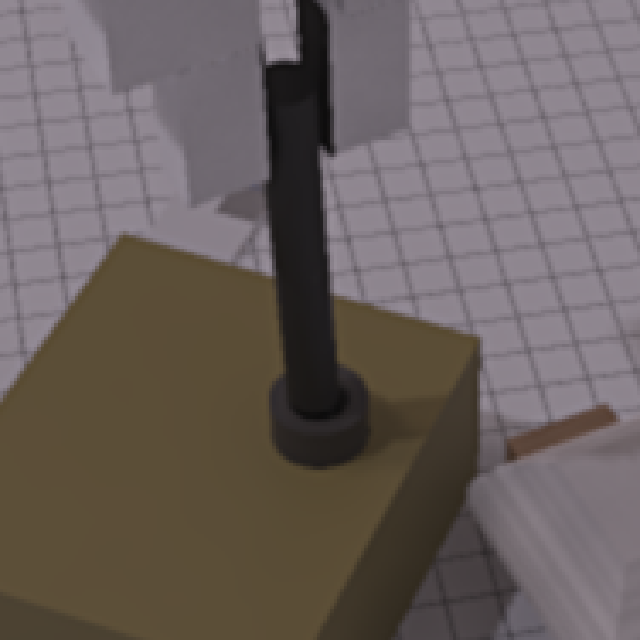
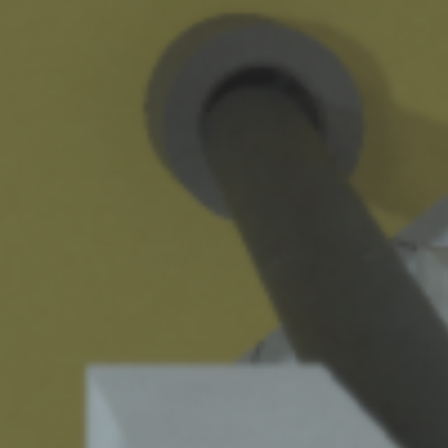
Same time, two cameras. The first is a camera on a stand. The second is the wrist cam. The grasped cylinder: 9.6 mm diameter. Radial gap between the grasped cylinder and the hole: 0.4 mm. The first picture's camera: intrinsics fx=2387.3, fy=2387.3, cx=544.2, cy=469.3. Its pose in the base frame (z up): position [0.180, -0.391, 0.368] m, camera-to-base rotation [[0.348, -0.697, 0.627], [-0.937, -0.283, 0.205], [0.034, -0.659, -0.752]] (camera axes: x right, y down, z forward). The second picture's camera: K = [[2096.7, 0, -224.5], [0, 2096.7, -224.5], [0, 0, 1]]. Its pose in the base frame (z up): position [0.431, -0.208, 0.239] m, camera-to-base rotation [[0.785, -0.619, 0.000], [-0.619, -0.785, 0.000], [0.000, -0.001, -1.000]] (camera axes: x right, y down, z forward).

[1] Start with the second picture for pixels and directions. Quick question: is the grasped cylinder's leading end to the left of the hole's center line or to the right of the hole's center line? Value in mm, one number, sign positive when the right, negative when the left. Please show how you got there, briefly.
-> Tip at [255, 139], hole at [263, 125]
Gap along the axis ≈ 2.9 mm
Pushed straight in, it lands at [248, 133]
Its miss has a component of 15.4 px to the left
Scale that way ≈ 11.1 px/mm
Offset = 15.4 / 11.1 = 1.4 mm
So: -1.4

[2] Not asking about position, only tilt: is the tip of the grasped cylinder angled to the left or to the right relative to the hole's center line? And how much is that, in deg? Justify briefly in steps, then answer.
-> Tip at [255, 139]
50 mm back along its center line: [373, 350]
If it were straight, that would be at [432, 272]
The difference has a component of 56.5 px to the left
At about 15.4 px/mm, that's 56.5 / 15.4 = 3.7 mm
Its rear end leans asin(3.7 / 50) = 4° that way, so its tip points to the right
So: right, 4 degrees

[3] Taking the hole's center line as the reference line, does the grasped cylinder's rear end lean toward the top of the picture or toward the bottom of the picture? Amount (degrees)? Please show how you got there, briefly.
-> Tip at [255, 139]
50 mm back along its center line: [373, 350]
If it were straight, that would be at [432, 272]
The difference has a component of 79.2 px toward the bottom of the picture
At about 15.4 px/mm, that's 79.2 / 15.4 = 5.1 mm
Its rear end leans asin(5.1 / 50) = 6° that way, so its tip points toward the top of the picture
So: down, 6 degrees

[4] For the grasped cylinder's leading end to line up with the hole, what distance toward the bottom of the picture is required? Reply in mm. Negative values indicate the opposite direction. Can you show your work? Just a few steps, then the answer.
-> Tip at [255, 139], hole at [263, 125]
Gap along the axis ≈ 2.9 mm
Pushed straight in, it lands at [248, 133]
Its miss has a component of 8.2 px toward the bottom of the picture
Scale that way ≈ 11.1 px/mm
Offset = 8.2 / 11.1 = 0.7 mm
So: -0.7
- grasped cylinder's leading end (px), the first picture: [313, 391]
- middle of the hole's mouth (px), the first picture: [318, 397]
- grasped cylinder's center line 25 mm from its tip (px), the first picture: [305, 306]
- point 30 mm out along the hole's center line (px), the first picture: [312, 278]
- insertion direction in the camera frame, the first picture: [-0.03, 0.66, 0.75]
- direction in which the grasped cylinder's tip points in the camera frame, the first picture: [-0.02, 0.56, 0.83]
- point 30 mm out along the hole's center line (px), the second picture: [355, 191]
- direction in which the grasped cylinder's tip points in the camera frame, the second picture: [0.07, -0.10, 0.99]
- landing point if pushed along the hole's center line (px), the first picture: [314, 402]

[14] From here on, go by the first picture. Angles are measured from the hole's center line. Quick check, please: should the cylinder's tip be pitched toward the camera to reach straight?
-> Yes

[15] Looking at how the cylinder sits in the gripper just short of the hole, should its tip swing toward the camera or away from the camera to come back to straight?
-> Its tip should swing 7° toward the camera.
